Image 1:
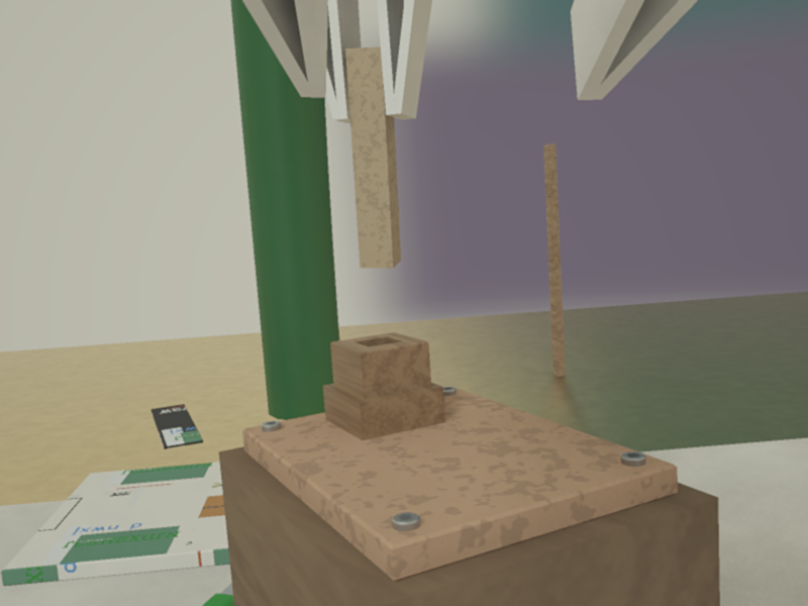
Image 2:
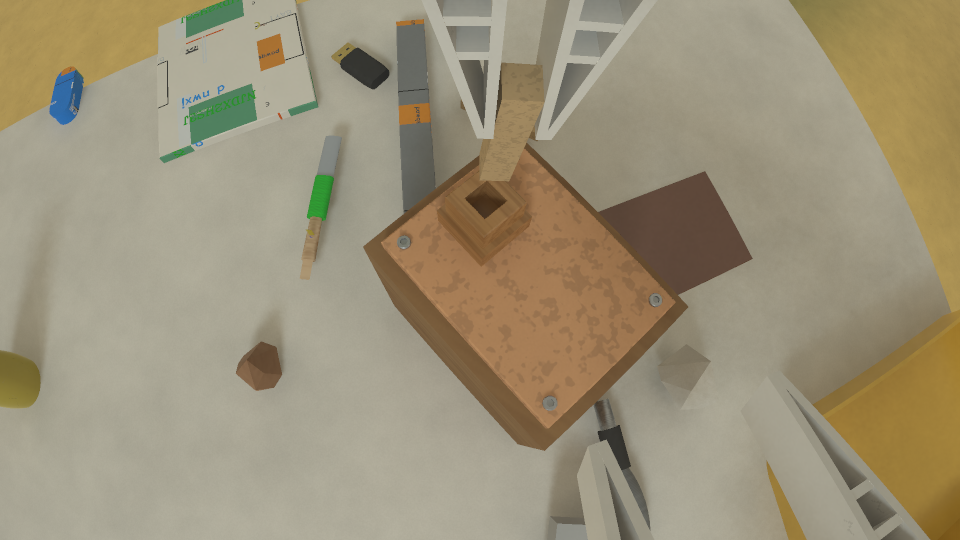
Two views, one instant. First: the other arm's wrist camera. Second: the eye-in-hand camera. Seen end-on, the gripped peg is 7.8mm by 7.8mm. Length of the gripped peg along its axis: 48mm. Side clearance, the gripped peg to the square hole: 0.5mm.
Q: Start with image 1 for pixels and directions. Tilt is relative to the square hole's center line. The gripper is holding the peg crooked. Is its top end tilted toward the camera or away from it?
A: toward
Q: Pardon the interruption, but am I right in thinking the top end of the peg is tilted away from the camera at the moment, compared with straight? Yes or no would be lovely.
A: No
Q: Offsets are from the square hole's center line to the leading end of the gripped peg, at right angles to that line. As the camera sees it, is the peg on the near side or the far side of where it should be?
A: the far side
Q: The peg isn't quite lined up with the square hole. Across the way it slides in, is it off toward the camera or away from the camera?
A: away
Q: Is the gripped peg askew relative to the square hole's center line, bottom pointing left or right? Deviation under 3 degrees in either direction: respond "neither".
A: neither
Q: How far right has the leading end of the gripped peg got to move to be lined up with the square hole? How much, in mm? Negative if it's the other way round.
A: -1.8
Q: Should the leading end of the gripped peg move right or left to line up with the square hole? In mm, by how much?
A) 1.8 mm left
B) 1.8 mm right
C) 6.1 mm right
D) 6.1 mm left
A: A
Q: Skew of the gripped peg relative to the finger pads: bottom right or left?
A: Left
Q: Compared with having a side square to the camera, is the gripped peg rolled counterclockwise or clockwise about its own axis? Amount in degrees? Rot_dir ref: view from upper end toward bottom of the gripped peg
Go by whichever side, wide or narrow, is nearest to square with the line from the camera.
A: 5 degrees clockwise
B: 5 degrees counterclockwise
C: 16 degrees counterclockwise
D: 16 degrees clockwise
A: D
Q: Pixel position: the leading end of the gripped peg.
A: (380, 263)
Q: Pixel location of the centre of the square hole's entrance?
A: (378, 341)
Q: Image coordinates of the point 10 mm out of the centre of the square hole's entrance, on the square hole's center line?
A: (375, 298)
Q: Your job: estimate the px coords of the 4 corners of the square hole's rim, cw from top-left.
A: (353, 341), (387, 336), (404, 341), (369, 346)
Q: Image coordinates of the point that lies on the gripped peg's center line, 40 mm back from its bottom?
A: (370, 84)
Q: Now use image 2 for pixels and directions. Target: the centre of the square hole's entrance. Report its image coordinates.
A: (485, 199)
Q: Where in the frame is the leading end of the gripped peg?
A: (494, 166)
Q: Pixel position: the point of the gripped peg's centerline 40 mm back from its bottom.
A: (516, 100)
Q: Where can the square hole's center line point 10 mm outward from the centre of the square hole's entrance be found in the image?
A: (487, 184)
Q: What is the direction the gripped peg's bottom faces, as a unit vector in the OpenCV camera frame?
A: [-0.09, 0.14, 0.99]
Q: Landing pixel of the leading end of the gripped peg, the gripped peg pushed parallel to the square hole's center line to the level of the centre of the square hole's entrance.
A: (491, 195)
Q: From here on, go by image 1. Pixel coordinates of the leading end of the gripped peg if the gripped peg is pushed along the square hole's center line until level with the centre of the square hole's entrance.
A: (386, 340)
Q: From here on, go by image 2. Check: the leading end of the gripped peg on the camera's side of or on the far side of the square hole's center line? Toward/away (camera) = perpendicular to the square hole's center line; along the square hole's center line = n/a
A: Far side
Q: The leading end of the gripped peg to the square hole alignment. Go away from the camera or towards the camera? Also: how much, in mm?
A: Towards, 1.4 mm
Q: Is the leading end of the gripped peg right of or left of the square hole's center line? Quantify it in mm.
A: Right, 1.4 mm
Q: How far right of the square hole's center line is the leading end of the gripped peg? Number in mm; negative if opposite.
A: 1.4
